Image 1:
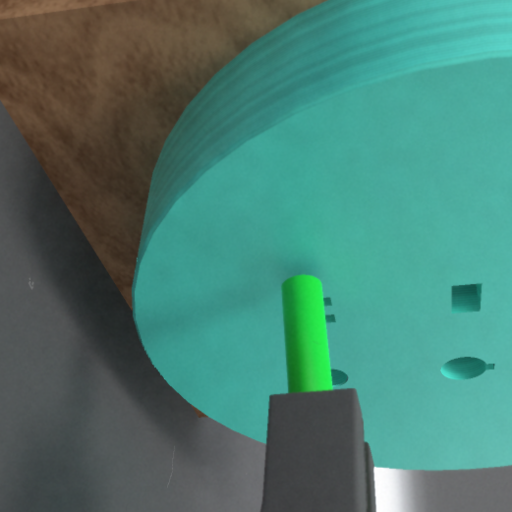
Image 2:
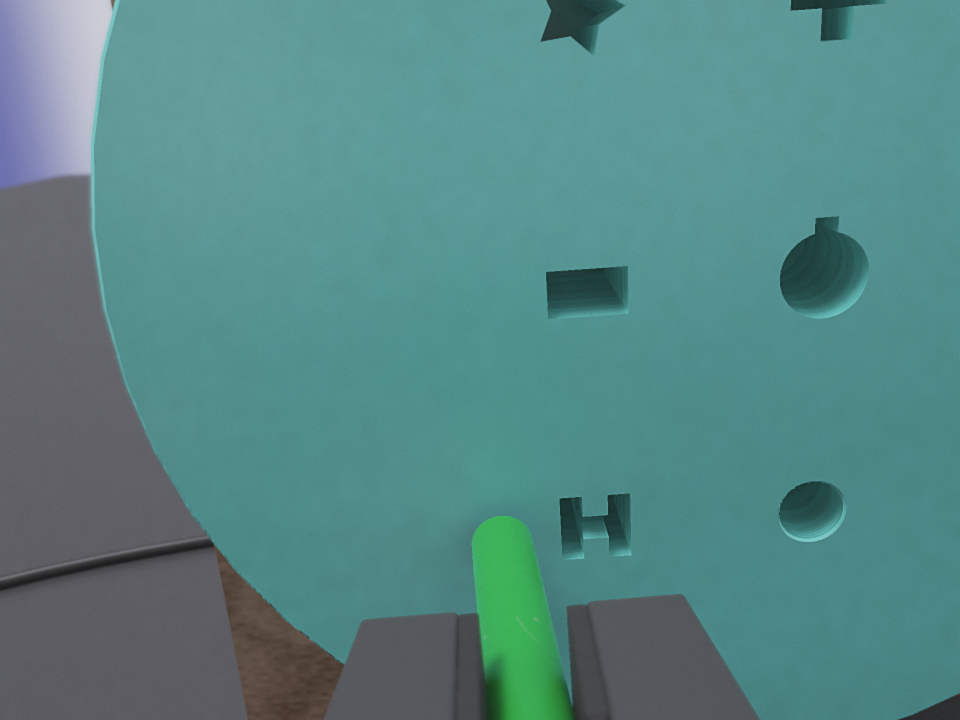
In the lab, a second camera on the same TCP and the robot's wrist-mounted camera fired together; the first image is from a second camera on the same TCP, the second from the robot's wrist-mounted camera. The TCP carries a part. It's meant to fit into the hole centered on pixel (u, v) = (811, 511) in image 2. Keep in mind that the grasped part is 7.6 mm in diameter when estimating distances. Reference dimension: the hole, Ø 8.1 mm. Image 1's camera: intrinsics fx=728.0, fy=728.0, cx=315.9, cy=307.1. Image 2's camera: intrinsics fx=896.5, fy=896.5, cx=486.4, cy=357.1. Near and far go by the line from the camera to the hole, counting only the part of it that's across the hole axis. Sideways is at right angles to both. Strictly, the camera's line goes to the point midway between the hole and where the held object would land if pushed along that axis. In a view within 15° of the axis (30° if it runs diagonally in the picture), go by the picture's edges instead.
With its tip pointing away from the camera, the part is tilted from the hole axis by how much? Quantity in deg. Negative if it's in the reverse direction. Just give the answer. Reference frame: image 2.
3

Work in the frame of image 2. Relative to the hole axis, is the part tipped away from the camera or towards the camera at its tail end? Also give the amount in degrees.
towards, 3°
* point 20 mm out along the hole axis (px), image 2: (880, 604)
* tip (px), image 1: (301, 286)
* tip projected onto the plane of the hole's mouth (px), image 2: (501, 533)
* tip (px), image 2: (502, 544)
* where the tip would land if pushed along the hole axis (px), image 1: (301, 275)

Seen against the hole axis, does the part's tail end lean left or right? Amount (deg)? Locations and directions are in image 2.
right, 4°

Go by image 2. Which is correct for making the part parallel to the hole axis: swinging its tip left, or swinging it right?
right
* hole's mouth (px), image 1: (329, 378)

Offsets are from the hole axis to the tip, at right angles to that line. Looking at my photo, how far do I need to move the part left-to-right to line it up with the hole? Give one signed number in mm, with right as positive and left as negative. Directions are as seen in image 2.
+37.1 mm
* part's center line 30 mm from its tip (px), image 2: (525, 691)

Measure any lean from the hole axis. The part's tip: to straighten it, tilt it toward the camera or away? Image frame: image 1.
Away, by 2°.

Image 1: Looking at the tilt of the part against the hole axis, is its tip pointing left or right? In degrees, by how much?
left, 5°
